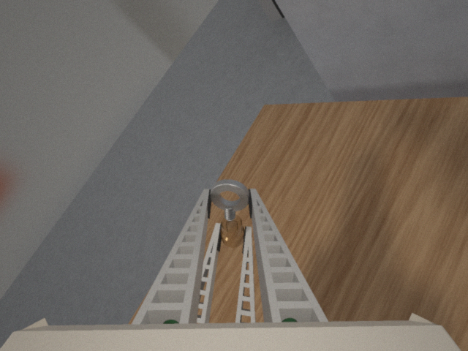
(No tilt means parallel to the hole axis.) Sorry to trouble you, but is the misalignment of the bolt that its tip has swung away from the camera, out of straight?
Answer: No
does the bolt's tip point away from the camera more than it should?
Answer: no
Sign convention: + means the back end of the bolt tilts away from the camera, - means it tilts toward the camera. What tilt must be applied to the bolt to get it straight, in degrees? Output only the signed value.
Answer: -6
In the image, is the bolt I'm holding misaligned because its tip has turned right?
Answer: No
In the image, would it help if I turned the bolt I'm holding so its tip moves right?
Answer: Yes
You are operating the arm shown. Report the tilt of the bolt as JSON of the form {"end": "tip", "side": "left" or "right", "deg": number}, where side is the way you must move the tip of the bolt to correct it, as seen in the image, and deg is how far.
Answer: {"end": "tip", "side": "right", "deg": 4}
